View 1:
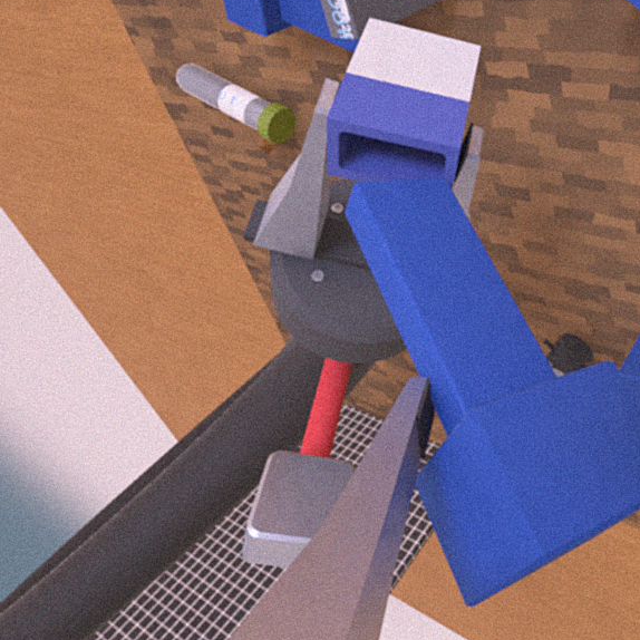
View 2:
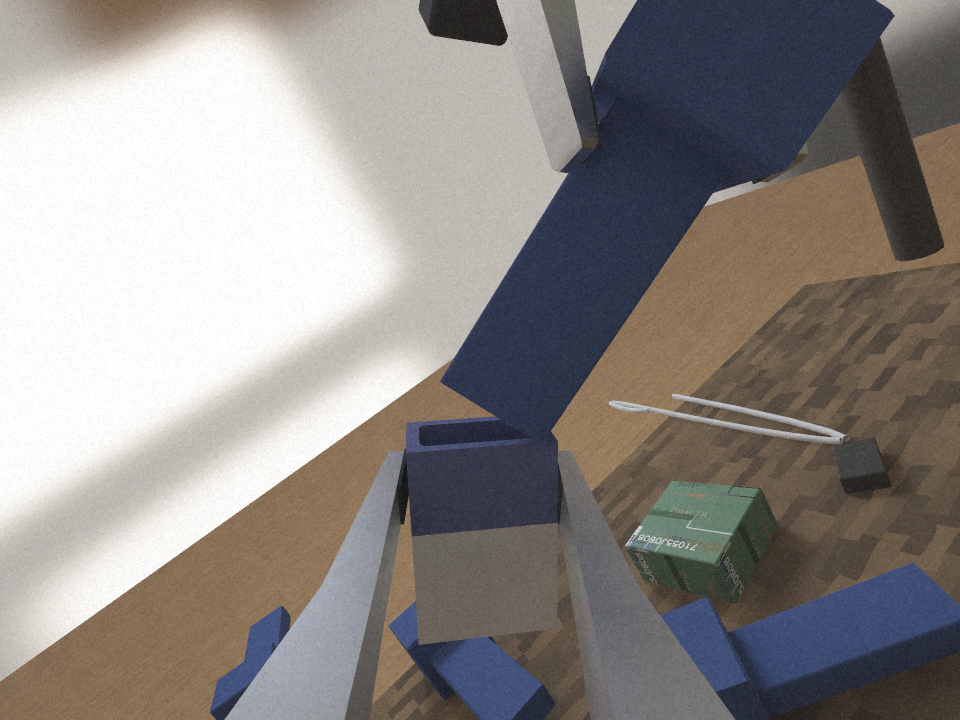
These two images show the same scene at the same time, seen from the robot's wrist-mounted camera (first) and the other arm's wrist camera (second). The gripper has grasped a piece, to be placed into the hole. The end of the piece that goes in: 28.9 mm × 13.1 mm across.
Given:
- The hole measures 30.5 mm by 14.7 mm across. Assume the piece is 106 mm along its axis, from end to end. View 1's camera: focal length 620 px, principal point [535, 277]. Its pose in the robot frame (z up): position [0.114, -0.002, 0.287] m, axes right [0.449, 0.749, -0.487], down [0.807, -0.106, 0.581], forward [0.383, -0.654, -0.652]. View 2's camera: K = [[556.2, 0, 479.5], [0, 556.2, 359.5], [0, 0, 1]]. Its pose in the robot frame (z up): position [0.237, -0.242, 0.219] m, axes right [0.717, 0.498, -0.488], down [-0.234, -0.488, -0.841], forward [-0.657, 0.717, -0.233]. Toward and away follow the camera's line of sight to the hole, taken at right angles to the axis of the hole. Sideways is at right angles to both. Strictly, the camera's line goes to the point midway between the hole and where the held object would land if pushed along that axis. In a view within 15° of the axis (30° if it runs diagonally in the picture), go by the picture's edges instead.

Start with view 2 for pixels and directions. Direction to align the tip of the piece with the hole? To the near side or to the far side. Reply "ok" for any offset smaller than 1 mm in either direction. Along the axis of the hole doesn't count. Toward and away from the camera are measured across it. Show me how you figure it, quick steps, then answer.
View 2: tip at [492, 406], hole at [477, 431]
View 1: tip at [396, 195], hole at [391, 161]
Let g be the gap along the axis, d the offset away from view 2's camera, and s the offset to the right in view 2
s ≈ 3.9 mm
In view 2 it looks 6.1 mm out along the axis: 0.93 g + 0.36 d - 0.01 s = 6.1
In view 1 it looks 8.8 mm out along the axis: 0.68 g - 0.73 d - 0.02 s = 8.8
Solving: g = 8.3 mm, d = -4.4 mm
So: Far side

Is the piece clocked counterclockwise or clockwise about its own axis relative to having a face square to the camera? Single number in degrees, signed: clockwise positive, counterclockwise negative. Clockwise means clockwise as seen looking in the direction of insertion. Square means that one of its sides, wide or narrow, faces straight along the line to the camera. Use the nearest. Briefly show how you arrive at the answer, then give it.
Across its tip, its midline runs from [443, 375] to [541, 436]
Square to the camera, that would run from [444, 374] to [541, 438]
So it's rolled about 6° counterclockwise
So: -6

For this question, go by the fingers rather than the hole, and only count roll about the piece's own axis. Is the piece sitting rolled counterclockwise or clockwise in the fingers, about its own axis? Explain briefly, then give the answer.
Across its tip, its midline runs from [443, 375] to [541, 436]
Square in the fingers, that would run from [445, 386] to [534, 424]
So it's rolled about 29° clockwise
So: Clockwise

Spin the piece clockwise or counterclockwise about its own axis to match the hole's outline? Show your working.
Across its tip, its midline runs from [443, 375] to [541, 436]
Matched to the hole, that would run from [442, 379] to [540, 431]
So it's rolled about 12° clockwise
So: Counterclockwise

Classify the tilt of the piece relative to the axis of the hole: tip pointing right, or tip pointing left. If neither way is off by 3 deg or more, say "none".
Left

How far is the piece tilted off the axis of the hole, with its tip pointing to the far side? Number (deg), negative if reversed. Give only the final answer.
0
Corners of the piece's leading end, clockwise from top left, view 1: [354, 182], [446, 177], [432, 206], [343, 214]
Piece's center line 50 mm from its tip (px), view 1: [469, 338]
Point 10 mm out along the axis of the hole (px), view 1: [384, 185]
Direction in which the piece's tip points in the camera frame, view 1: [-0.47, -0.79, 0.39]
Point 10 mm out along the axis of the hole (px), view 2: [476, 394]
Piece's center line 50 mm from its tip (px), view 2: [606, 230]
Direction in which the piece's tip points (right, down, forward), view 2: [-0.52, 0.83, 0.20]
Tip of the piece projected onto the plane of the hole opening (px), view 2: [493, 437]
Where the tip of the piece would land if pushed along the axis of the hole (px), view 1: [402, 176]
